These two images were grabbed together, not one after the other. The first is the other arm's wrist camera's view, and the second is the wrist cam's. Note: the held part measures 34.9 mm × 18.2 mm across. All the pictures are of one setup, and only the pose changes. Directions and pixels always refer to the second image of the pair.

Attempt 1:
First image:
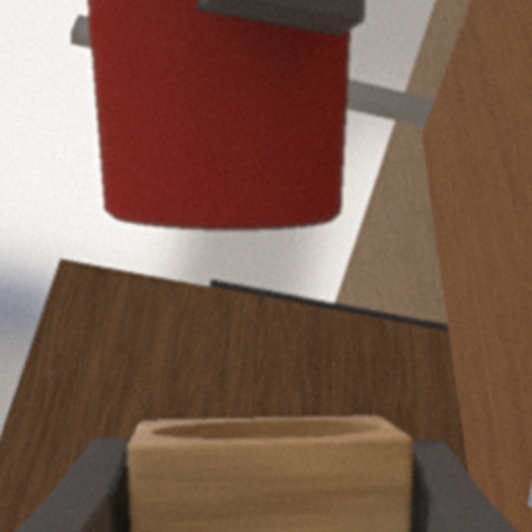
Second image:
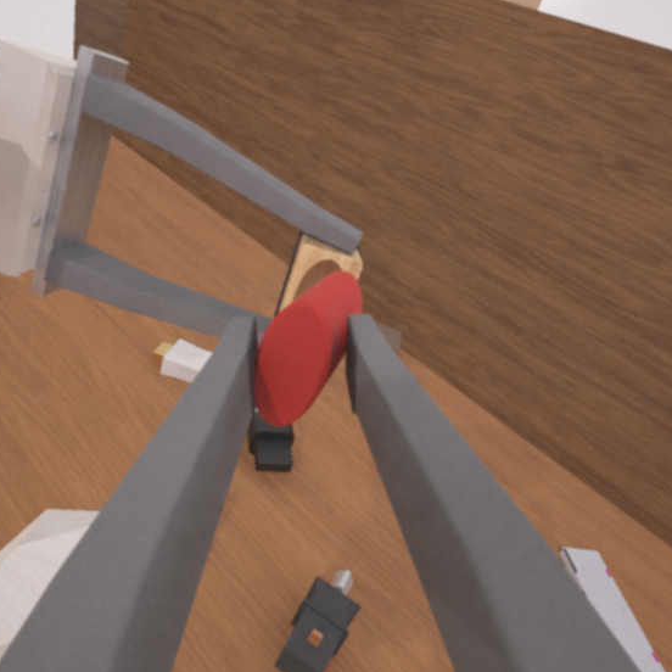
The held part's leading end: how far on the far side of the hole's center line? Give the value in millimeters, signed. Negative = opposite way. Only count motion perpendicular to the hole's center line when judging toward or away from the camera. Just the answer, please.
-5
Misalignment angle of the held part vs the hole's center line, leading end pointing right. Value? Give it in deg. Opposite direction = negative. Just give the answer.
16
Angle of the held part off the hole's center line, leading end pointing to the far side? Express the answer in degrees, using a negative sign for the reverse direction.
7
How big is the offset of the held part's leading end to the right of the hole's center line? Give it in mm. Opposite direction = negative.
4
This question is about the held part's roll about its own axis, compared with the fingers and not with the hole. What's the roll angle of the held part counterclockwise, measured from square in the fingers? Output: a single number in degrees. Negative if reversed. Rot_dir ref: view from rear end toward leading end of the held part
-20
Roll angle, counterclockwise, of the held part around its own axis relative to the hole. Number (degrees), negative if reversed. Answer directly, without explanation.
0
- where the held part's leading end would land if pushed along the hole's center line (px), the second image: (326, 290)
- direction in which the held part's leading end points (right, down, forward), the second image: [0.26, -0.26, 0.93]
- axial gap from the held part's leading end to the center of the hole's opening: 31 mm

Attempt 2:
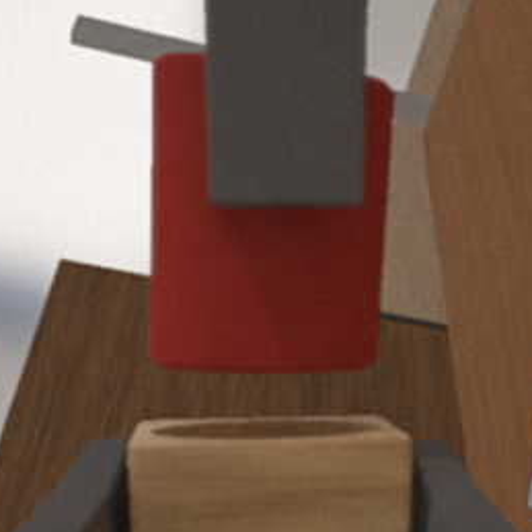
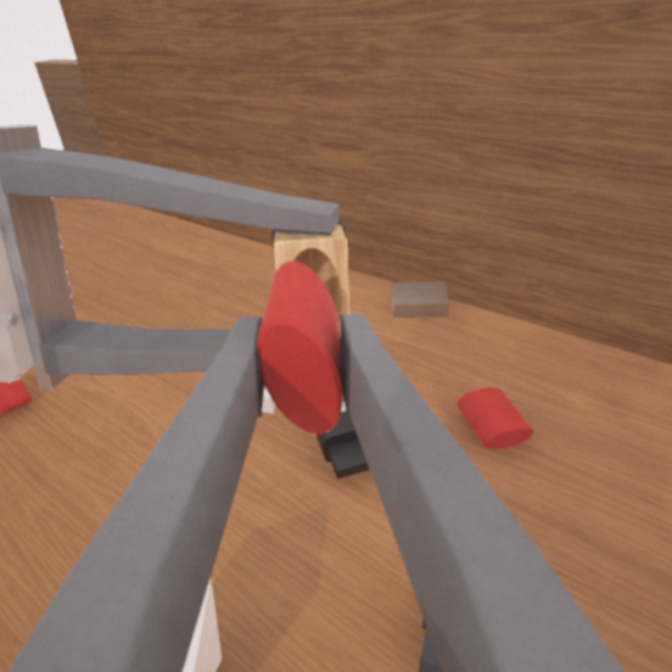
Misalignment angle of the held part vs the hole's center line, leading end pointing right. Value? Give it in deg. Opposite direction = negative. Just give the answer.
3
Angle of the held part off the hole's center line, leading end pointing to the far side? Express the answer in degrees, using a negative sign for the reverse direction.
-3
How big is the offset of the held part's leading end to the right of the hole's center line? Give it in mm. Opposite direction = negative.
-3
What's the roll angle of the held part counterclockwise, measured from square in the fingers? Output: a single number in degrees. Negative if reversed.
19
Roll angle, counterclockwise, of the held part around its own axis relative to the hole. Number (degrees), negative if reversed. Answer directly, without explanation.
15
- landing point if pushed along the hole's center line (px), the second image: (305, 299)
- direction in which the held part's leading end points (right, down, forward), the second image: [0.01, -0.43, 0.90]
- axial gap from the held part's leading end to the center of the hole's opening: 10 mm
